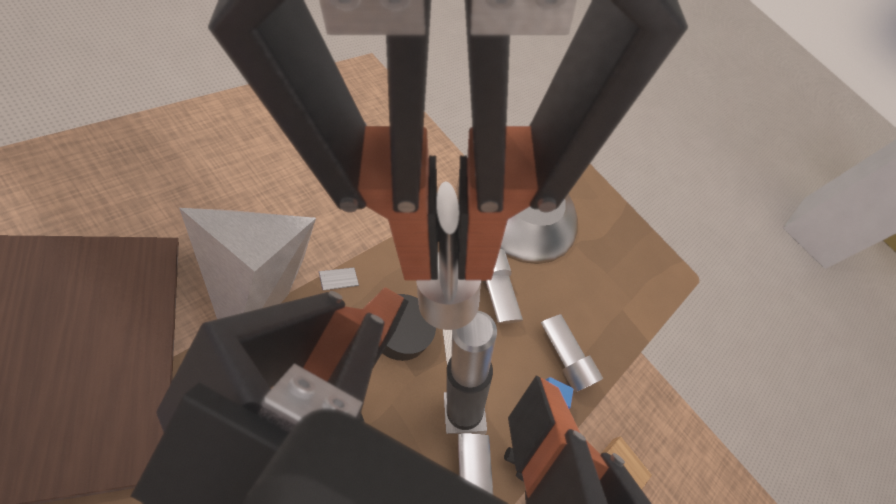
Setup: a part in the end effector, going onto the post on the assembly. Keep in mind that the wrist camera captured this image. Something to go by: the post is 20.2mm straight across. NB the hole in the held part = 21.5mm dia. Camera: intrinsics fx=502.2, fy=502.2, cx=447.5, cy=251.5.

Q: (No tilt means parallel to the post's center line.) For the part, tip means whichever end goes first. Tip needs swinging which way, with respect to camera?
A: Away from the camera.
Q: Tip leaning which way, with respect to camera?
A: Toward the camera.
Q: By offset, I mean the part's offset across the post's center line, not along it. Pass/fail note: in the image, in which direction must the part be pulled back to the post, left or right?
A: Right
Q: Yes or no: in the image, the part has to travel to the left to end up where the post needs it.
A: No
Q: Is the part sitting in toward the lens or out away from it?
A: out
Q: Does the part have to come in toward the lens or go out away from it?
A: in
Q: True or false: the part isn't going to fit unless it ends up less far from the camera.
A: True
